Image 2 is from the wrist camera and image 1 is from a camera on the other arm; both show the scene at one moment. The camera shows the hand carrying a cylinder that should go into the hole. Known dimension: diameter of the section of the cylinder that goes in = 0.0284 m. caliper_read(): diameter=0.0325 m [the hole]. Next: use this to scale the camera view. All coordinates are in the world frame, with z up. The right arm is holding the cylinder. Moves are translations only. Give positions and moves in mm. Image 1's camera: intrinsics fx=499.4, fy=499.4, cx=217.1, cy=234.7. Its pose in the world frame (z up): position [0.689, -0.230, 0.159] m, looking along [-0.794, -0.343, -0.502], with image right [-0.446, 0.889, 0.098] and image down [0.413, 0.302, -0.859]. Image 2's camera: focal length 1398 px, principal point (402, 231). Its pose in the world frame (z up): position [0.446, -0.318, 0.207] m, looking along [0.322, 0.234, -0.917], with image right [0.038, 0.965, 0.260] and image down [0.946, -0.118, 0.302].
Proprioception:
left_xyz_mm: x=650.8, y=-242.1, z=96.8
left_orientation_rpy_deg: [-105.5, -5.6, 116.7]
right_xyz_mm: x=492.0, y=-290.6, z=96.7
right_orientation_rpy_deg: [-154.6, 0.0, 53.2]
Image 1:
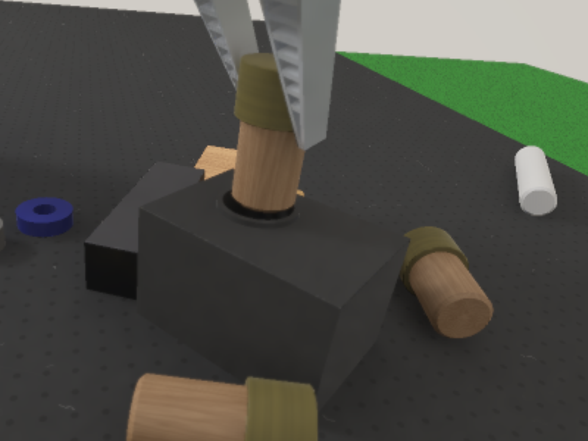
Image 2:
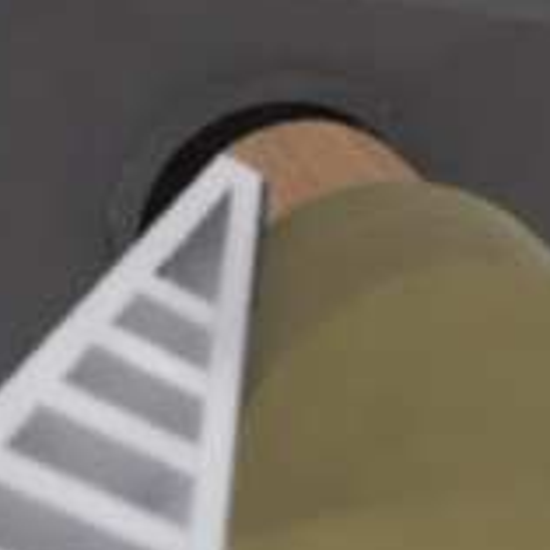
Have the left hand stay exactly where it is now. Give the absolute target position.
x=650.8, y=-242.1, z=96.8
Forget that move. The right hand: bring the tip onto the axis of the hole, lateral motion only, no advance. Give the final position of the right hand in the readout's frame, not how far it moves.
x=492.6, y=-292.2, z=96.7
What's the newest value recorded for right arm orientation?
[-154.6, 0.0, 53.2]
